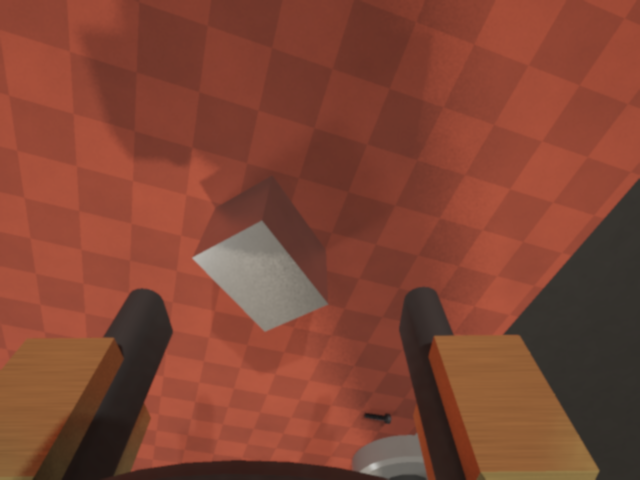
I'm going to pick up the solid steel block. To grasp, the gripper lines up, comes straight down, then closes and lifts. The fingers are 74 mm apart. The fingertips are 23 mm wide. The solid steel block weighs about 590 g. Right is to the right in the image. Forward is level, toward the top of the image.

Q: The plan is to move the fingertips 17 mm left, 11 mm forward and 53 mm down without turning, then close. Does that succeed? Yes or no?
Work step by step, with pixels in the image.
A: Open fingertips: [164, 204] and [340, 204]
Their height above the table: 27 mm
Way in: clear.
The fingers overlap it by 15 mm from their tips.
They meet a corner or a slope.
That's too steep for friction to hold.
Answer: No

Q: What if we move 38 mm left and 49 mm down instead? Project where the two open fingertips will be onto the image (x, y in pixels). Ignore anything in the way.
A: [118, 231] and [291, 230]

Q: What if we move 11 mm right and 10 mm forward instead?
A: [196, 291] and [439, 289]

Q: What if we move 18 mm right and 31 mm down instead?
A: [240, 256] and [430, 255]

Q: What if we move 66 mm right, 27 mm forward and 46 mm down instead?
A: [366, 175] and [559, 175]
